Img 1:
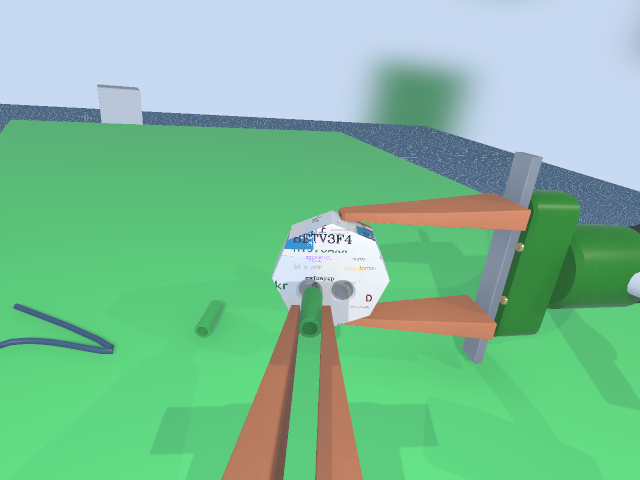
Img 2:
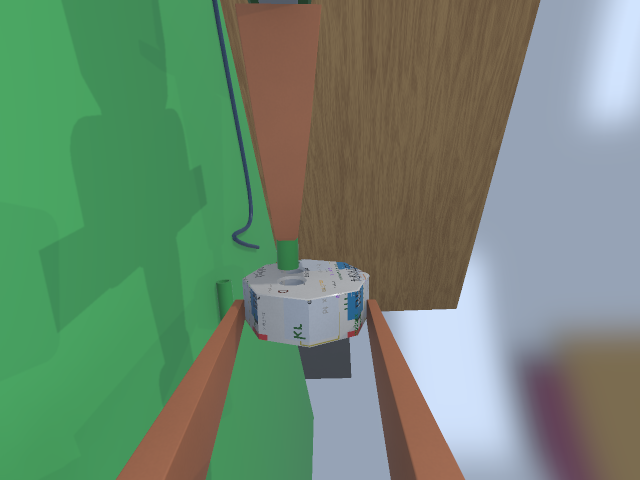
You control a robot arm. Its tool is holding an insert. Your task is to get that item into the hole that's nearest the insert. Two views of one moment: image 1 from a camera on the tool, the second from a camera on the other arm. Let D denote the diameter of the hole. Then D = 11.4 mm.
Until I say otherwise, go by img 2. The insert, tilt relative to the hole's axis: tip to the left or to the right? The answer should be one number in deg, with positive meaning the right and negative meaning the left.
0

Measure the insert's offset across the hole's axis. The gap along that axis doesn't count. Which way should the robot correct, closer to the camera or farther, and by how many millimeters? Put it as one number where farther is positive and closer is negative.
+1.7 mm

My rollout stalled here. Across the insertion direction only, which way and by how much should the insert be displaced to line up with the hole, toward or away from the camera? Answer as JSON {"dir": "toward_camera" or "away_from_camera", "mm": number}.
{"dir": "away_from_camera", "mm": 1.7}
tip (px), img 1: [312, 295]
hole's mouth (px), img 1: [309, 290]
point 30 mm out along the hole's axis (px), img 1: [305, 325]
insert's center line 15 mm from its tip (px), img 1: [311, 312]
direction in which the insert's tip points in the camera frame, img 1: [0.03, -0.39, 0.92]
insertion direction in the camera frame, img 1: [0.03, -0.39, 0.92]
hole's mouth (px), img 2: [292, 269]
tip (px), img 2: [288, 267]
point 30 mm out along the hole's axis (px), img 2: [290, 210]
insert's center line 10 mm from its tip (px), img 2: [287, 247]
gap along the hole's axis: 1.9 mm
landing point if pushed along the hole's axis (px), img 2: [288, 270]
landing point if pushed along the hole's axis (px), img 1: [312, 294]

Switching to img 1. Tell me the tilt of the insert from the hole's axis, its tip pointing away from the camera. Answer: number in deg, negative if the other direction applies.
0
